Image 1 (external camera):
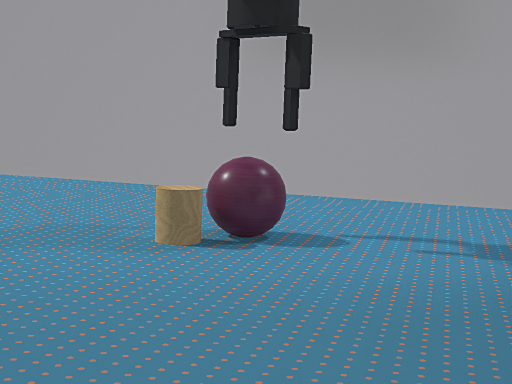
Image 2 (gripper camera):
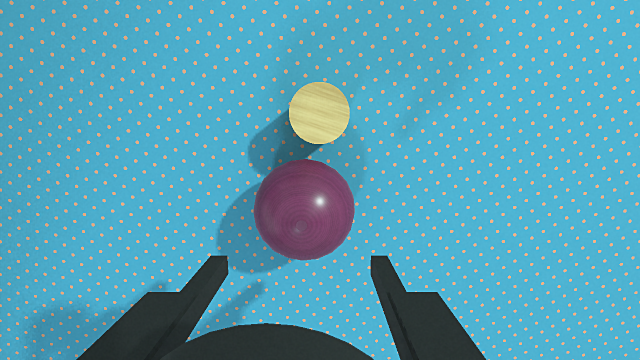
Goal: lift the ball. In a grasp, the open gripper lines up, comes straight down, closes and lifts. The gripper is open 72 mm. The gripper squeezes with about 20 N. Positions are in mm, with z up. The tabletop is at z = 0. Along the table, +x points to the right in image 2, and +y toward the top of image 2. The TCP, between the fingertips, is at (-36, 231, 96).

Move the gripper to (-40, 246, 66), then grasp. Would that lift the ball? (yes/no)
no
